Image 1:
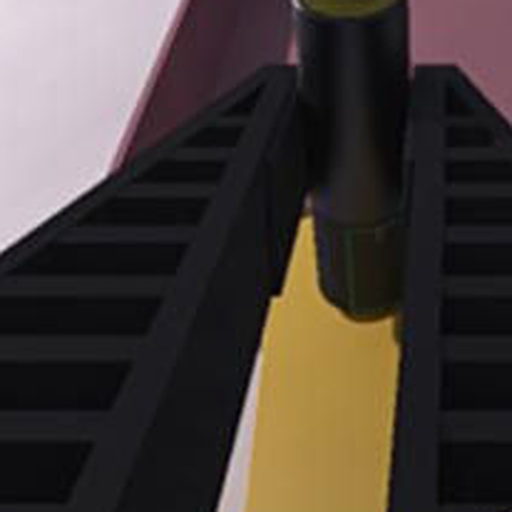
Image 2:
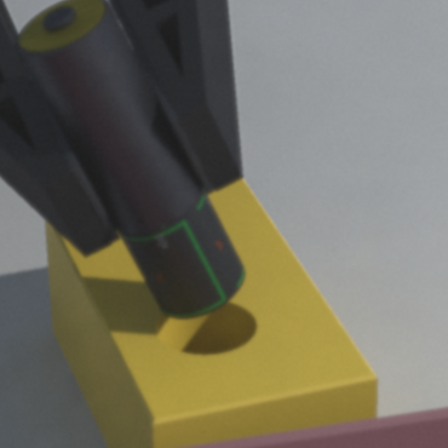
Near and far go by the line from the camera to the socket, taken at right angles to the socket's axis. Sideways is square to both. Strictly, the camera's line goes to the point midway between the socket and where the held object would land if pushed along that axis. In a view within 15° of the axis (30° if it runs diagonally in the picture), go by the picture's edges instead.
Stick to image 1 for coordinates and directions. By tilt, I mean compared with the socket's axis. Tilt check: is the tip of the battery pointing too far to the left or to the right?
left
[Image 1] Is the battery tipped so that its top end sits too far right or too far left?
right
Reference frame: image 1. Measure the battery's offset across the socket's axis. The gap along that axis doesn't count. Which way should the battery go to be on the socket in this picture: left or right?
right
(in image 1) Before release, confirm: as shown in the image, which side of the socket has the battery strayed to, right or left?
Left
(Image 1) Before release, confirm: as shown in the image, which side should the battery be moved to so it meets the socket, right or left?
Right
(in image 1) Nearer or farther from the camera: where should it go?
farther
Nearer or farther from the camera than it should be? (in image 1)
nearer
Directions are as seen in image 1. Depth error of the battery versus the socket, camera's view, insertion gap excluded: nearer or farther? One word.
nearer
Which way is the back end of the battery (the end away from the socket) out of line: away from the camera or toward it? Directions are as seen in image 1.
Toward it
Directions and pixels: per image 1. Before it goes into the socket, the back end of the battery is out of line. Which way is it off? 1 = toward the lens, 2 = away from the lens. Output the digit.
1
